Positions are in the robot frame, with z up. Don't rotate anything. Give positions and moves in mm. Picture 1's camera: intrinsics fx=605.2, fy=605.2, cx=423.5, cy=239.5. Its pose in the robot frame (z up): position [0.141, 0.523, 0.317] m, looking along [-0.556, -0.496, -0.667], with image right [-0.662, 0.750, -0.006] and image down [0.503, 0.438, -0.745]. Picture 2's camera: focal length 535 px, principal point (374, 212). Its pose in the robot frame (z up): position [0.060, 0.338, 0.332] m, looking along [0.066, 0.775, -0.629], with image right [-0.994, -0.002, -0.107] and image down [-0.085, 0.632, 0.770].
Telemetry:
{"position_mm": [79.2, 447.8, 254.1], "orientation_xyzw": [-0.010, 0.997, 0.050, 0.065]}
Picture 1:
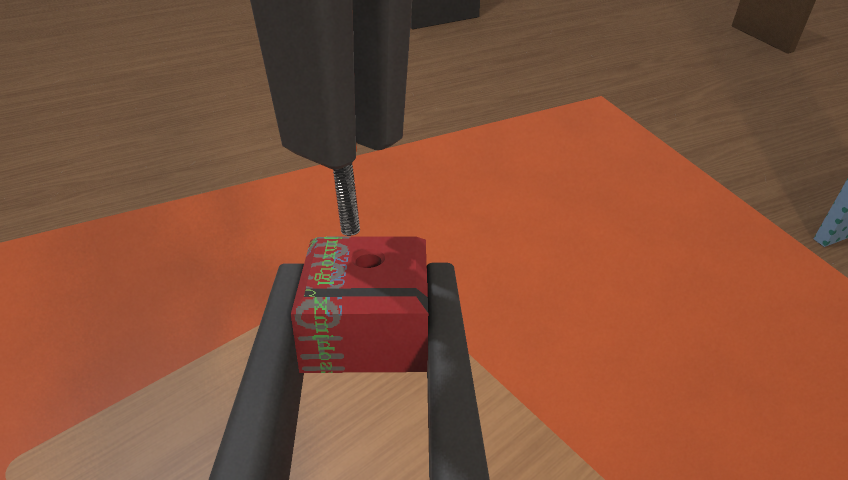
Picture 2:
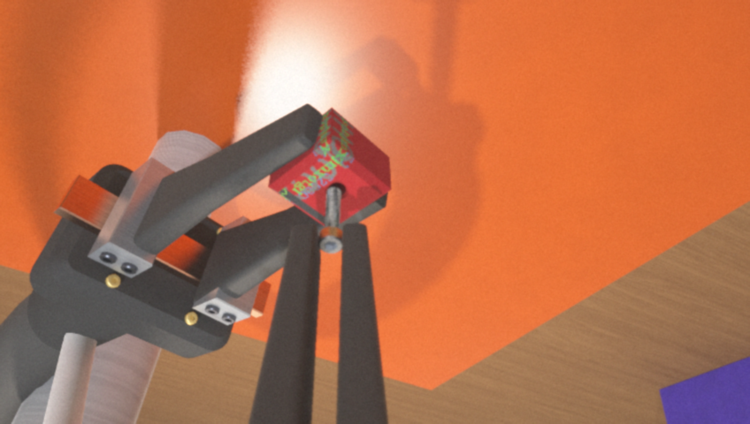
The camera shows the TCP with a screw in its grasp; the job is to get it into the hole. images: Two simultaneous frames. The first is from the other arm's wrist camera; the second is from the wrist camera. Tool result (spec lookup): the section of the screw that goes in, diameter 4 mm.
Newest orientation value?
[-0.010, 0.997, 0.050, 0.065]
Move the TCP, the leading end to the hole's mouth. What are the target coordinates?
[79.3, 452.5, 249.5]
